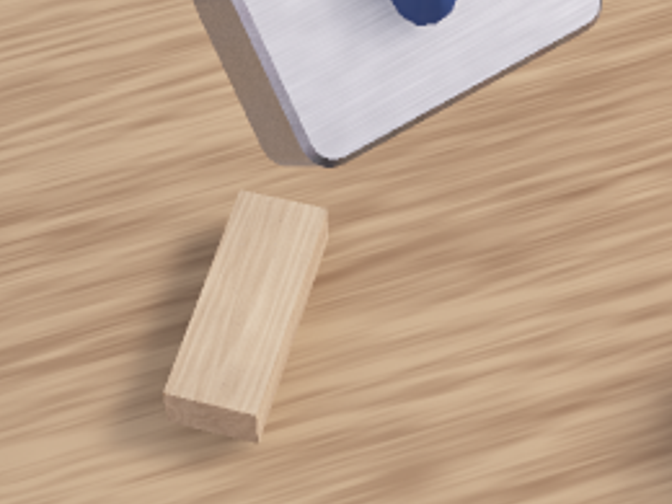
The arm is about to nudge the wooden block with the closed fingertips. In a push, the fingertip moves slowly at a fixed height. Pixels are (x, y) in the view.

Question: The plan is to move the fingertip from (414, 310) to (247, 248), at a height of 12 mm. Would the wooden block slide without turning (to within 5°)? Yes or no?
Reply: No
